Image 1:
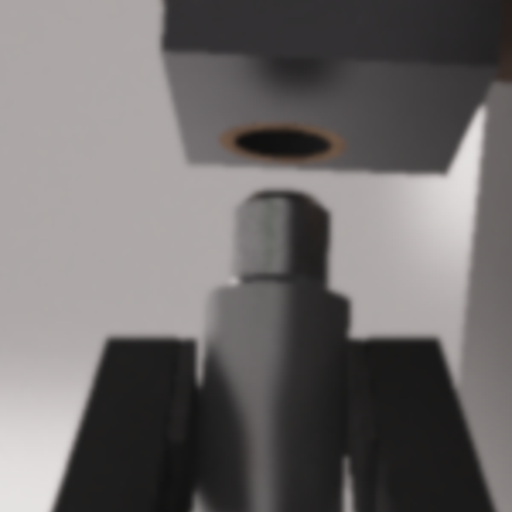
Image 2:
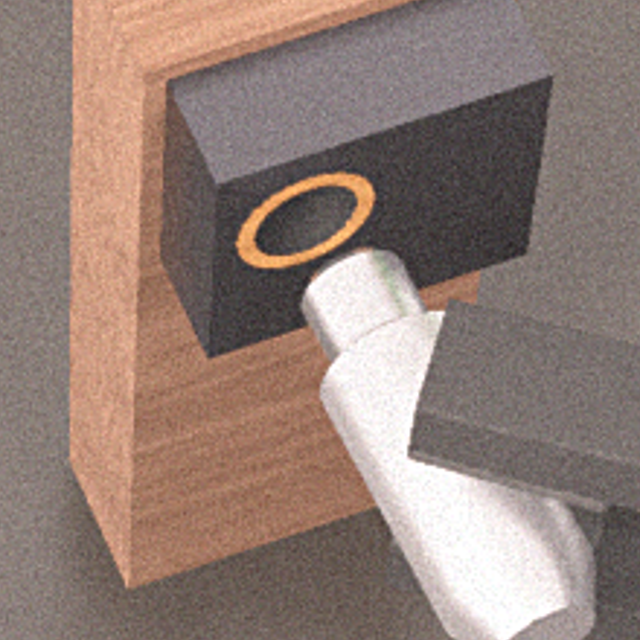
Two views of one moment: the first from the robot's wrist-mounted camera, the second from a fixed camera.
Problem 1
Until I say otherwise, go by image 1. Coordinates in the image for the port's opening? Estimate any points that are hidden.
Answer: (282, 143)
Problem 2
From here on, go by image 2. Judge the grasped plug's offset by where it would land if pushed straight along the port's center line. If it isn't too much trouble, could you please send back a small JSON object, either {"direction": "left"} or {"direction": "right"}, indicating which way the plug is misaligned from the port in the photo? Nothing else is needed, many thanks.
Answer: {"direction": "right"}
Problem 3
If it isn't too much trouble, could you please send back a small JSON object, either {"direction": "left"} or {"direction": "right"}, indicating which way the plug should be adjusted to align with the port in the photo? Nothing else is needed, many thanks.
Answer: {"direction": "left"}
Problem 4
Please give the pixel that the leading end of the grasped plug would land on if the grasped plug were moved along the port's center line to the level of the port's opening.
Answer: (317, 219)
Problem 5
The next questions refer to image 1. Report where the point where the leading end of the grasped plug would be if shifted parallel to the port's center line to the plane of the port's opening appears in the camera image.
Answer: (286, 140)
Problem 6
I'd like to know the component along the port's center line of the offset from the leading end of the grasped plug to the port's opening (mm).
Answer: 8.4
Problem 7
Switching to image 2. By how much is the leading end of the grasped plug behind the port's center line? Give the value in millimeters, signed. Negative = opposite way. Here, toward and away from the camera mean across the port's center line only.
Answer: 0.9
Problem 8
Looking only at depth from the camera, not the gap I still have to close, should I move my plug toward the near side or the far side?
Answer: Toward the near side.
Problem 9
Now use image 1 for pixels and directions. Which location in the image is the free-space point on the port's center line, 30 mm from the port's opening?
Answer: (272, 358)
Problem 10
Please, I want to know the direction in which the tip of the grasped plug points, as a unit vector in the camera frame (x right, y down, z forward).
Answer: [0.05, -0.97, 0.25]
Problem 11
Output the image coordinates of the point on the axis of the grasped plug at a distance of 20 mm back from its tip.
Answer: (276, 344)
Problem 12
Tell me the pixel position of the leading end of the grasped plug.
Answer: (283, 199)
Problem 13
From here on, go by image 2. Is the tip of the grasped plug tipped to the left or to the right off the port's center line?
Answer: left
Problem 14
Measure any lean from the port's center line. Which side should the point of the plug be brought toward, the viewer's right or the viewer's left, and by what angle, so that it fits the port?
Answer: The viewer's right, 2°
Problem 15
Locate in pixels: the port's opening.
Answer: (305, 220)
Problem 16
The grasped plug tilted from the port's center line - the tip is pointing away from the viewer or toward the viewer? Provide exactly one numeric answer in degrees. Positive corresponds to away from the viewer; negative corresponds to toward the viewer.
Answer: -1
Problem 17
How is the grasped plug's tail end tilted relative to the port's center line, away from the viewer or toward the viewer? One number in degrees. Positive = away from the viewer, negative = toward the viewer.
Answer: 1
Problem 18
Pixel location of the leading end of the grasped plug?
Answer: (344, 273)
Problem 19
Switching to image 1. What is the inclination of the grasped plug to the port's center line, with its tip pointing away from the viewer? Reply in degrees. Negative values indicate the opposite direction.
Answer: 2
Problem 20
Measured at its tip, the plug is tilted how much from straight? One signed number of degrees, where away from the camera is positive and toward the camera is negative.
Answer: +2°
